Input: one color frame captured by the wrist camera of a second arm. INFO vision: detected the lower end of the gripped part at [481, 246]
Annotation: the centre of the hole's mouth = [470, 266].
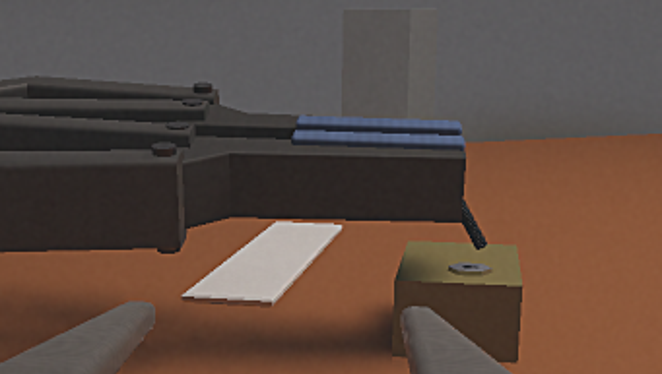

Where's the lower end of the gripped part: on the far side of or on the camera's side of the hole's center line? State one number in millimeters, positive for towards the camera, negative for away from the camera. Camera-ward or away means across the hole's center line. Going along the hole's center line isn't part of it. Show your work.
Bottom at [481, 246], hole at [470, 266]
Gap along the axis ≈ 4.3 mm
Pushed straight in, it lands at [480, 265]
Its miss has a component of 1.9 px away from the camera
Scale that way ≈ 0.97 px/mm
Offset = 1.9 / 0.97 = 2.0 mm
=> -2.0

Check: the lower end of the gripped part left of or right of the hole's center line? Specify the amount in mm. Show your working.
Bottom at [481, 246], hole at [470, 266]
Gap along the axis ≈ 4.3 mm
Pushed straight in, it lands at [480, 265]
Its miss has a component of 10.5 px right
Scale that way ≈ 4.64 px/mm
Offset = 10.5 / 4.64 = 2.3 mm
=> Right, 2.3 mm

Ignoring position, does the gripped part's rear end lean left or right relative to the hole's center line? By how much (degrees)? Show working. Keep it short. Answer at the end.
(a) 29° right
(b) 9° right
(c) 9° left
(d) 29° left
Bottom at [481, 246]
10 mm back along its center line: [461, 207]
If it were straight, that would be at [484, 200]
The difference has a component of 22.9 px left
At about 4.71 px/mm, that's 22.9 / 4.71 = 4.9 mm
Its rear end leans asin(4.9 / 10) = 29° that way, so its bottom points right
=> d
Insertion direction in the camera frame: [-0.02, 0.96, 0.28]
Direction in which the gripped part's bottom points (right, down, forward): [0.49, 0.79, 0.37]
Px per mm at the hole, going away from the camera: 1.0
